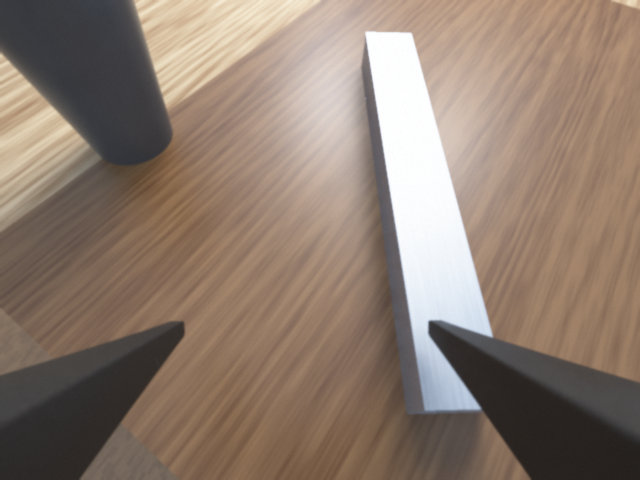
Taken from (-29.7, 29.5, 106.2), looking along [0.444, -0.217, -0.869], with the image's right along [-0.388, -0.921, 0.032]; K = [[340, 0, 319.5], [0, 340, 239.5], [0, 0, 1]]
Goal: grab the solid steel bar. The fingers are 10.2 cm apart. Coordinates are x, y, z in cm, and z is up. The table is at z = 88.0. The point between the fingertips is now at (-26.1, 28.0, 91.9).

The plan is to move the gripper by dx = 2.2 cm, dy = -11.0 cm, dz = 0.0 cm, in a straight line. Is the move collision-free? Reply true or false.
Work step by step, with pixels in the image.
Path of the gripper's tip: (307, 327) to (489, 207)
Height above the table: 3.9 cm to 3.9 cm
Nothing is in the way.
Answer: true
